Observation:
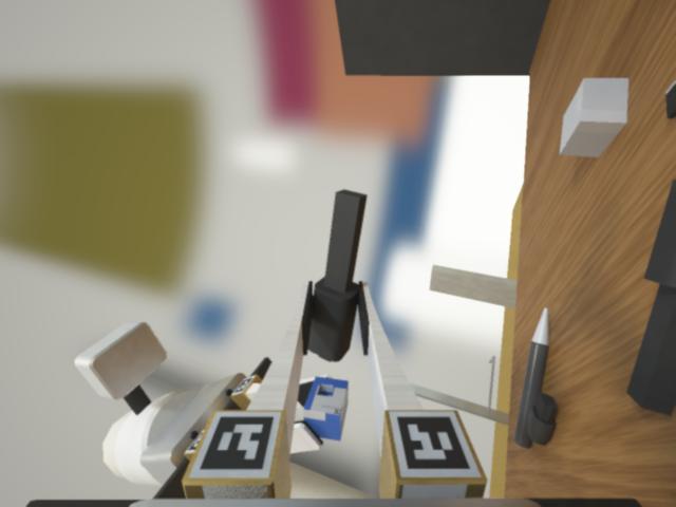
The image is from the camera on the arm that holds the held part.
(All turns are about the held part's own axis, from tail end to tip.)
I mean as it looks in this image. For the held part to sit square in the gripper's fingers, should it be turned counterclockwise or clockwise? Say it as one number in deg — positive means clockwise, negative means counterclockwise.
-27
